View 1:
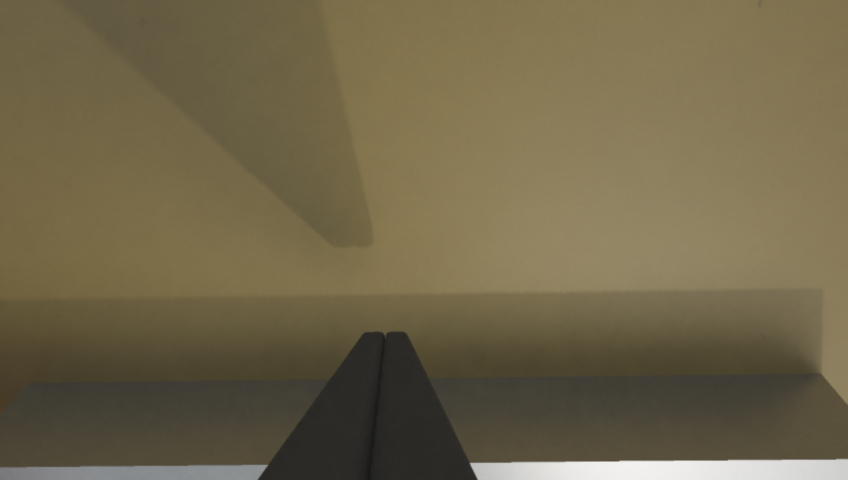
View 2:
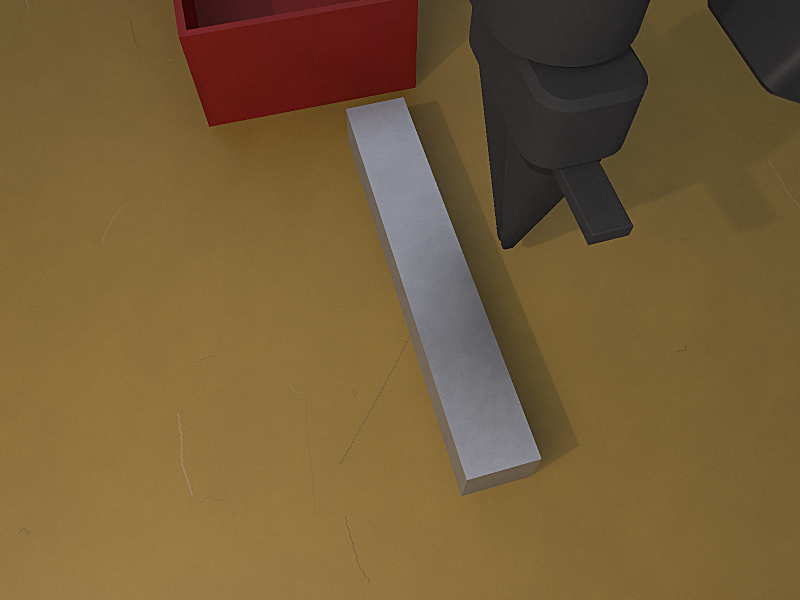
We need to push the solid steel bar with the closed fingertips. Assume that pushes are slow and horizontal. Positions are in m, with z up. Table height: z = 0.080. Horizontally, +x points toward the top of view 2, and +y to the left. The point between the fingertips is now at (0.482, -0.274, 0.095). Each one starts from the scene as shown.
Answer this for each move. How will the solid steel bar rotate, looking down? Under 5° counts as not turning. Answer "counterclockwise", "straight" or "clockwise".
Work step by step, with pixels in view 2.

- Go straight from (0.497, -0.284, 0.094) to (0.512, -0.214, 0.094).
Center of mass: (429, 274)
Path: (523, 218) to (375, 191)
Looking along the push, its line passes 0.040 m right of the center of mass.
Pushing on the right turns it counterclockwise.
Answer: counterclockwise

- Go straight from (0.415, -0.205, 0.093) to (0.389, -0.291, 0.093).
Center of mass: (429, 274)
Path: (350, 379) to (563, 439)
Looking along the push, its line passes 0.059 m right of the center of mass.
Pushing on the right turns it counterclockwise.
Answer: counterclockwise

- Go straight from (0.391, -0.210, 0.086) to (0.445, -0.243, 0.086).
Center of mass: (429, 274)
Path: (363, 441) to (439, 323)
Looking along the push, its line passes 0.015 m right of the center of mass.
Pushing on the right turns it counterclockwise.
Answer: counterclockwise

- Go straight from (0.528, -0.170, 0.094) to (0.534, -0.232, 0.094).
Center of mass: (429, 274)
Path: (288, 165) to (411, 156)
Looking along the push, its line passes 0.068 m left of the center of mass.
Pushing on the left turns it clockwise.
Answer: clockwise

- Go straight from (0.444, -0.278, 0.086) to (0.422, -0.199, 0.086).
Center of mass: (429, 274)
Path: (517, 324) to (338, 370)
Looking along the push, its line passes 0.032 m left of the center of mass.
Pushing on the left turns it clockwise.
Answer: clockwise

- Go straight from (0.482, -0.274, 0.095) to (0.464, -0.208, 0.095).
Center of mass: (429, 274)
Path: (505, 242) to (360, 276)
Looking along the push, its line passes 0.006 m right of the center of mass.
Pushing on the right turns it counterclockwise.
Answer: counterclockwise
